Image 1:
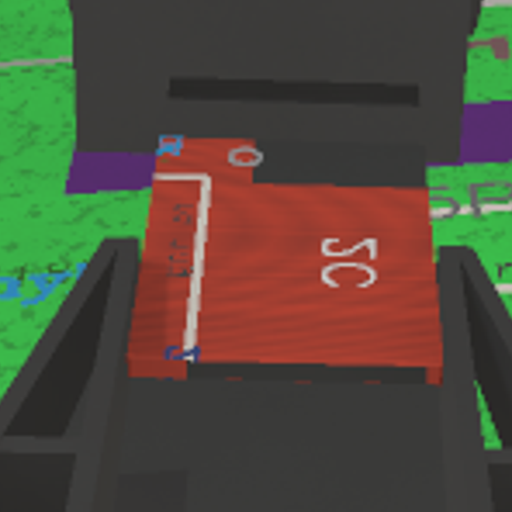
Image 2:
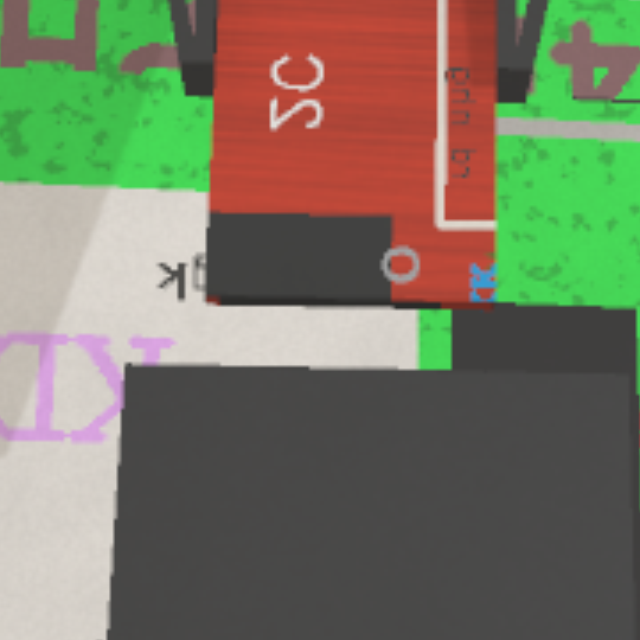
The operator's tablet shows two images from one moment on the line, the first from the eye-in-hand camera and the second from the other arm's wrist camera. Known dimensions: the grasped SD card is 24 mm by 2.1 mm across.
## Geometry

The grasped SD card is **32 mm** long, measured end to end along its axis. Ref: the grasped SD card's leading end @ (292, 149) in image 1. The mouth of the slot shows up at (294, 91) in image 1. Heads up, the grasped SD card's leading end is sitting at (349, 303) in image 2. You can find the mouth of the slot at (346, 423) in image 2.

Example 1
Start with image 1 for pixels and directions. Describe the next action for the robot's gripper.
It's lined up and straight, so slide it straight in.

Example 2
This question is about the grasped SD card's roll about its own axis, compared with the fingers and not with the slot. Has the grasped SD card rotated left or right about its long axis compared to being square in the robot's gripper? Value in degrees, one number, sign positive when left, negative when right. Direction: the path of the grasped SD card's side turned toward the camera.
0
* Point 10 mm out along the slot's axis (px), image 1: (292, 146)
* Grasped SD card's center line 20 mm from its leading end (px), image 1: (288, 278)
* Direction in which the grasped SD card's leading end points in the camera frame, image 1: [-0.02, -0.49, 0.87]
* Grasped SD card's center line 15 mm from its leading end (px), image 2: (353, 140)
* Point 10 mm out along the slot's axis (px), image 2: (349, 308)
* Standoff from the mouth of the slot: 1.04 cm
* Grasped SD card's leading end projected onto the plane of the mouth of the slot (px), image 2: (346, 423)
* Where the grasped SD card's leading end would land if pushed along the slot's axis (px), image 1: (294, 91)
